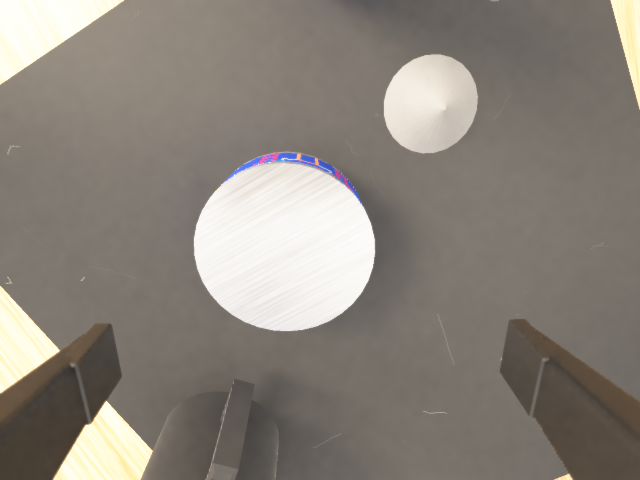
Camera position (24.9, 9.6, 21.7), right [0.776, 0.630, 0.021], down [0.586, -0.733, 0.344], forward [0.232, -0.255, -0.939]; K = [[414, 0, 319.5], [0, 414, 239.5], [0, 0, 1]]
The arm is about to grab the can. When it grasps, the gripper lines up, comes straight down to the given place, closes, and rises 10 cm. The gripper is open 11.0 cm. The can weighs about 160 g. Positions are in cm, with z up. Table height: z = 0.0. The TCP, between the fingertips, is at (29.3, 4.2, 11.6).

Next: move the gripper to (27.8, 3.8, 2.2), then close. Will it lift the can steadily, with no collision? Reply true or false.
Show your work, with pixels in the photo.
Open fingertips: (170, 225) and (393, 224)
Their height above the table: 2.2 cm
Way in: clear.
The fingers overlap it by 1.3 cm from their tips.
Width at the pads: 8.4 cm
Once gripped, the pads press on it about 5° from head-on.
Weight: about 160 g
Center of mass: (287, 240), 1.0 cm horizontally from the middle of where it's gripped
The pads can hold that.
Answer: true

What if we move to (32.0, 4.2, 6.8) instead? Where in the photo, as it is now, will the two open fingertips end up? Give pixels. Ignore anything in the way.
(229, 316) and (497, 313)
